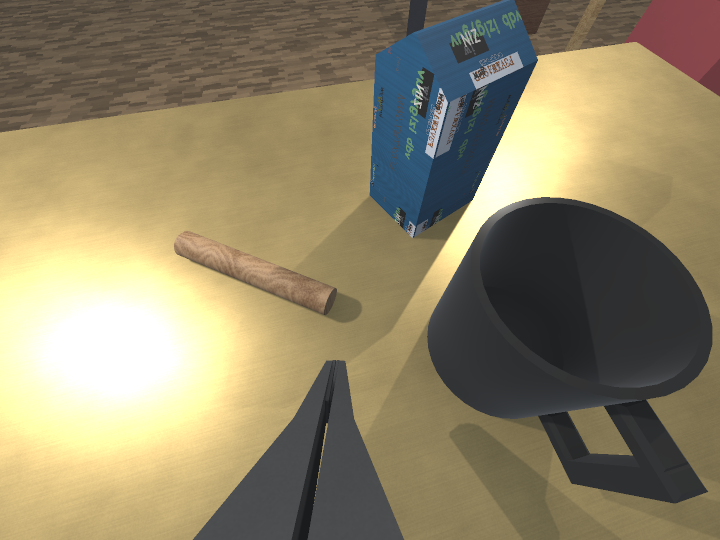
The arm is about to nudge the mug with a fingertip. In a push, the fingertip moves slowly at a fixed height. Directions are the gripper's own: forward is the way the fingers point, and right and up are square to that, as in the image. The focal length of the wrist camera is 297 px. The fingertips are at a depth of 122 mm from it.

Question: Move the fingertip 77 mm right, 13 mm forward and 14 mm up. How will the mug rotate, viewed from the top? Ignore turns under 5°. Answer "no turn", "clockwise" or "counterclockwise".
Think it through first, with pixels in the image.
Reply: The push goes from (336, 369) to (511, 327).
In the image, it goes mostly right.
The center of mass is at (527, 335). Projected to the push's height, it's at (550, 320).
The push's line passes through the center of mass.
Pushing right, through the center of mass, slides it with almost no turn.
Answer: no turn

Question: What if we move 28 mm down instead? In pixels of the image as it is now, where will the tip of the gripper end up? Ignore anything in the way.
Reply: (336, 428)

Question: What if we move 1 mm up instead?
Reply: (336, 368)

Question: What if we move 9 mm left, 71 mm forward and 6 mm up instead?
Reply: (331, 301)
